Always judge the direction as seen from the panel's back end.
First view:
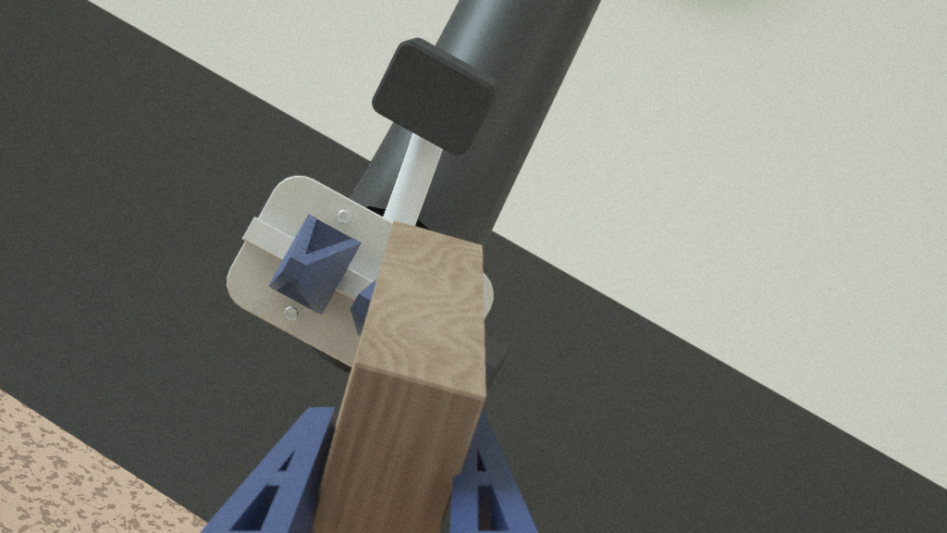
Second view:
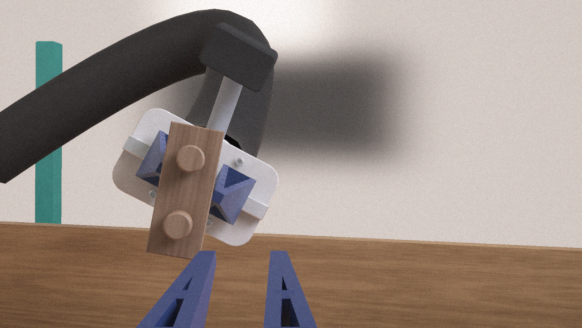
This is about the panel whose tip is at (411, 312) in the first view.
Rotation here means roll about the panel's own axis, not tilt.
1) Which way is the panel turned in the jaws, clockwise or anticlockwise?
clockwise
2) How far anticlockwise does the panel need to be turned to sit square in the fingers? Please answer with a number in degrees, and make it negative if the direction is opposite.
16.7
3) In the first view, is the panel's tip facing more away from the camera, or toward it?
away
